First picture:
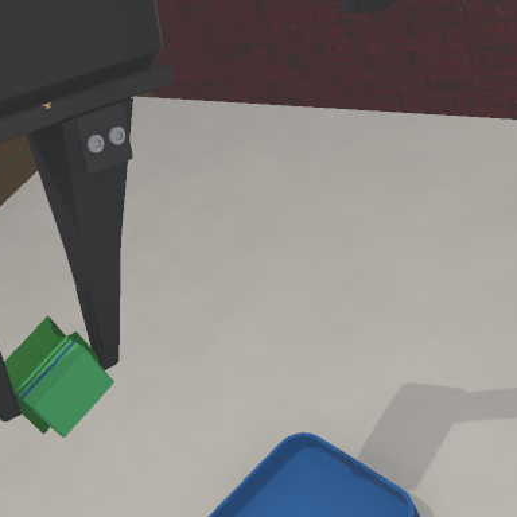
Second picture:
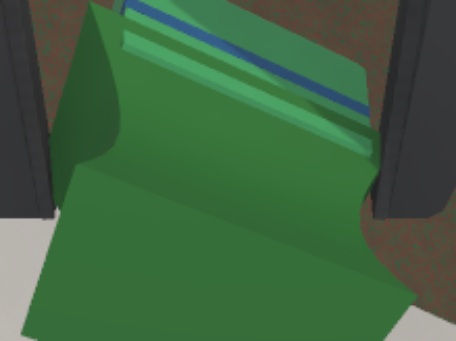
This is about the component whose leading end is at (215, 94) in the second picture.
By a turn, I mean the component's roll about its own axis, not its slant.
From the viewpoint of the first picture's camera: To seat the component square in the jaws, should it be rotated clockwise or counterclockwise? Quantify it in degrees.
clockwise, 23°
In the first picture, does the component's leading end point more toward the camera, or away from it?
toward
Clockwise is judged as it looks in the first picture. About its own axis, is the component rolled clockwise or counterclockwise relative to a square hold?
counterclockwise
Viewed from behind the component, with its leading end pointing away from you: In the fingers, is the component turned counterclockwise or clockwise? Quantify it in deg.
clockwise, 23°
